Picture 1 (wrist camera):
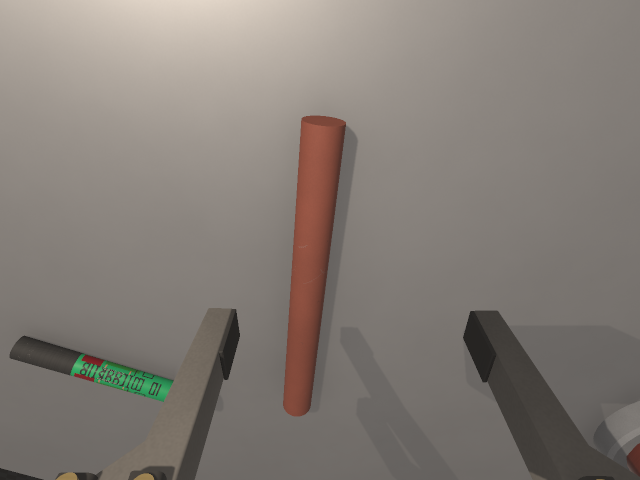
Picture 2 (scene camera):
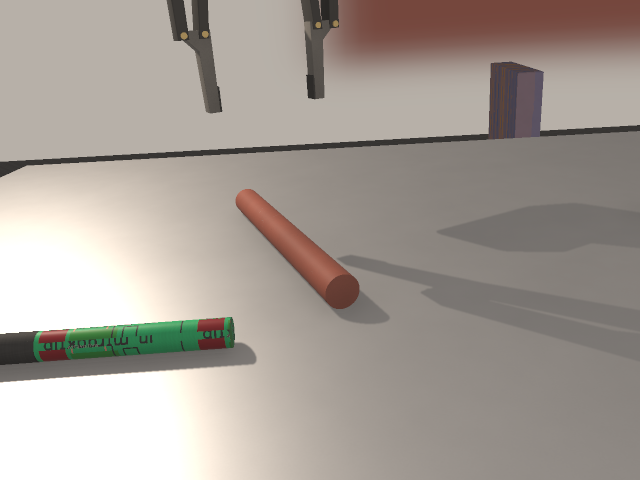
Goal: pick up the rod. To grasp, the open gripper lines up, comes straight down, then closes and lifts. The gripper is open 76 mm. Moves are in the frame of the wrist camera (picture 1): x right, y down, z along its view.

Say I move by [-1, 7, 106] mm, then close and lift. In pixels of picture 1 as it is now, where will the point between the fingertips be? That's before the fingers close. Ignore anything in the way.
[335, 295]

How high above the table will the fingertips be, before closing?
10 mm

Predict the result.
It's held firmly, and lifts cleanly.

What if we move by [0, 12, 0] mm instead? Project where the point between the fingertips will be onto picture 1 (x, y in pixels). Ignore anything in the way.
[352, 360]

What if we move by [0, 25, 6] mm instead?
[350, 390]

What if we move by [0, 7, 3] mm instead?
[351, 342]

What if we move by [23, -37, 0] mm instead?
[422, 211]
